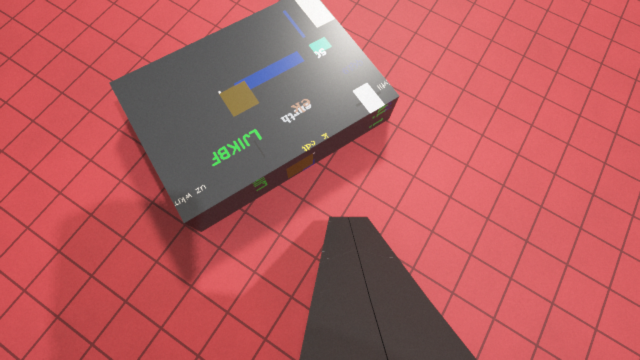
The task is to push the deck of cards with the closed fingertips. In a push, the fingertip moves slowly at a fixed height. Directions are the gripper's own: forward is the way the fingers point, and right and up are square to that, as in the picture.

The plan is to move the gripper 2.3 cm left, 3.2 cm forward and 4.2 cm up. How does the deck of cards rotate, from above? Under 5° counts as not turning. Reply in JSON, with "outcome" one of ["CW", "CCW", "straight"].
{"outcome": "CCW"}
